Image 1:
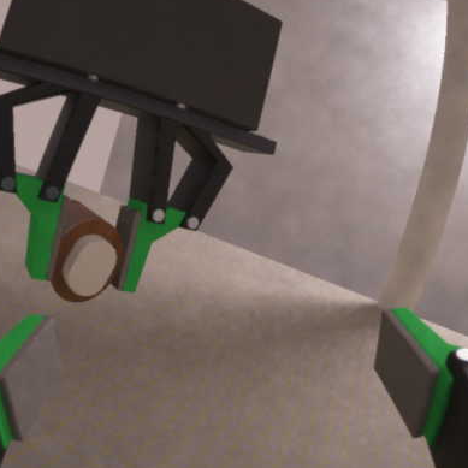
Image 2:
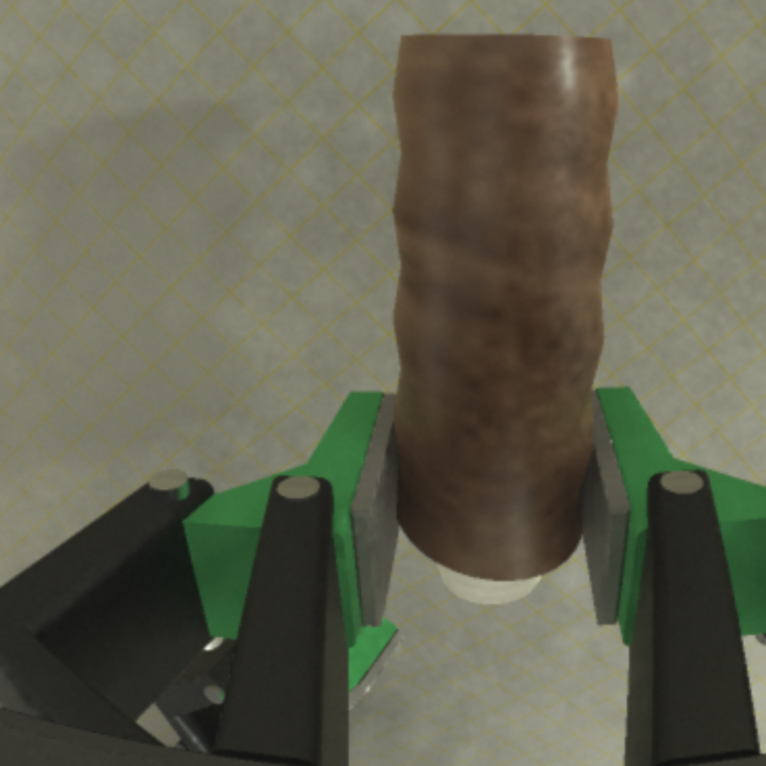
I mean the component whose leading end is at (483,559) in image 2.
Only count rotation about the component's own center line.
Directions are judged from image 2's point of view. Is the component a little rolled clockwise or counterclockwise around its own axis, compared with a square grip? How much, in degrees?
counterclockwise, 17°
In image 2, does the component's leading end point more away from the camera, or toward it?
away
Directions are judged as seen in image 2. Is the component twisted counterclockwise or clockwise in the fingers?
counterclockwise
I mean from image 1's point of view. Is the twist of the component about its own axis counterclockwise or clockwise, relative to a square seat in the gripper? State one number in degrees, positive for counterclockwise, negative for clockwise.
-17
